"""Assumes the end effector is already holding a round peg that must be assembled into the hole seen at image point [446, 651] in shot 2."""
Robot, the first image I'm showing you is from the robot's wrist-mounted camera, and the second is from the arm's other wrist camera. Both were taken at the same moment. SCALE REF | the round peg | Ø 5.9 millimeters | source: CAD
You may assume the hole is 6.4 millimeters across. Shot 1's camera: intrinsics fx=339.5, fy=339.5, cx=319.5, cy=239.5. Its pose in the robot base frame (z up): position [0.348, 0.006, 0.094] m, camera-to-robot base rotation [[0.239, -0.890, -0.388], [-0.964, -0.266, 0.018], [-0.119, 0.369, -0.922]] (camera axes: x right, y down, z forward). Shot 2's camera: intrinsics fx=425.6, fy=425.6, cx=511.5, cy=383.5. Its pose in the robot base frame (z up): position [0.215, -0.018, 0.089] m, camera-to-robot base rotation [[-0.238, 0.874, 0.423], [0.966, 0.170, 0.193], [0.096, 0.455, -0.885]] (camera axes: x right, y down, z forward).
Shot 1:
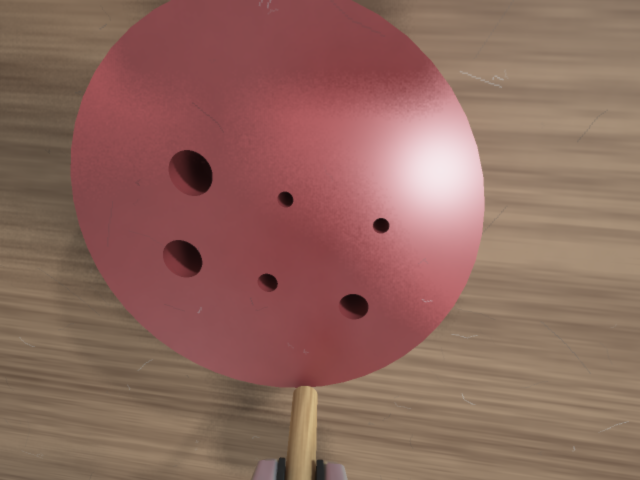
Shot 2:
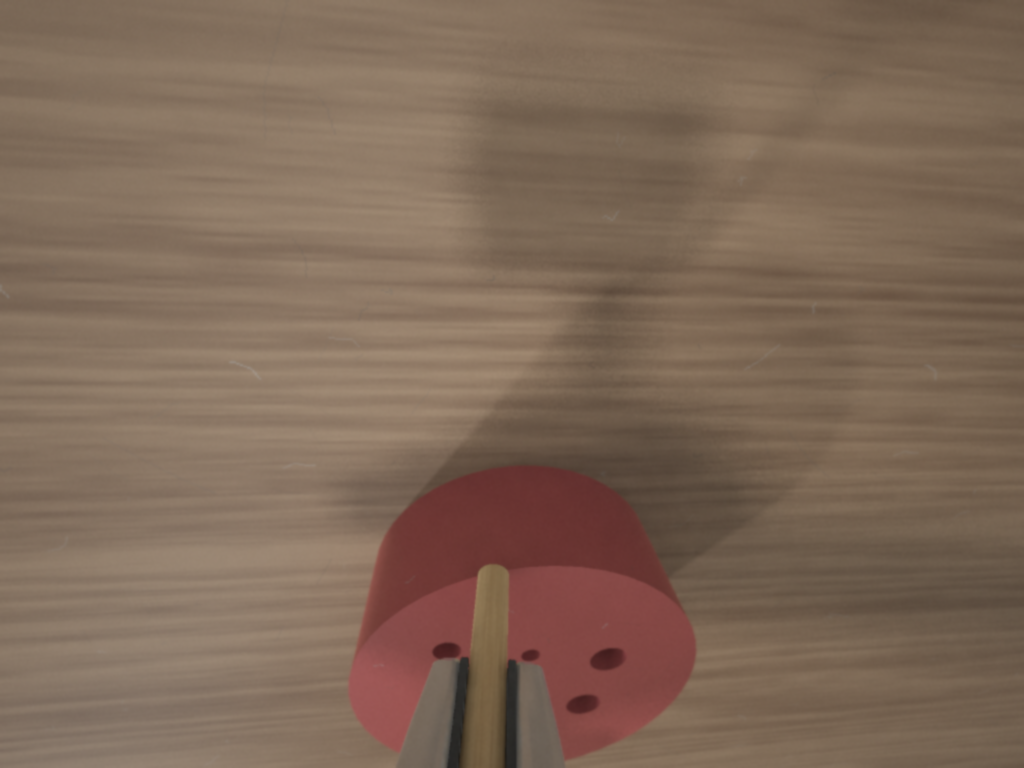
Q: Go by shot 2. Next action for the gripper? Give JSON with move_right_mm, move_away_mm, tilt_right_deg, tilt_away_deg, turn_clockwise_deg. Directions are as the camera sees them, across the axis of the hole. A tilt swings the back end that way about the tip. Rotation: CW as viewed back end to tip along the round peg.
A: {"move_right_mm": -9.6, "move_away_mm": 25.1, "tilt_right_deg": 6, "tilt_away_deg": 2, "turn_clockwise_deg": 0}
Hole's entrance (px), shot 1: (353, 306)
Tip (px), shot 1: (305, 394)
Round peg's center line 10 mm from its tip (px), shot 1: (302, 433)
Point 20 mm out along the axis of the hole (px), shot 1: (350, 375)
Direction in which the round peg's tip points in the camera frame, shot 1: [0.01, -0.42, 0.91]
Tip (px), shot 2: (493, 575)
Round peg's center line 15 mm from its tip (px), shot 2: (488, 653)
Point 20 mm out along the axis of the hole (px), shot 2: (442, 765)
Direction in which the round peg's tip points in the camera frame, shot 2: [0.01, -0.42, 0.91]
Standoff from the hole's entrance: 1.4 mm
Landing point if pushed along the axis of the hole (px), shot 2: (493, 569)
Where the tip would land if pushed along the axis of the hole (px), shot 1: (306, 390)
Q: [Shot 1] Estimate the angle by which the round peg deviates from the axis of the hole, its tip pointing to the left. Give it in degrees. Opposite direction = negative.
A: 6
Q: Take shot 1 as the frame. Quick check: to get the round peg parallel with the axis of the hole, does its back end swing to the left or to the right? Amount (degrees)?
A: 6° left
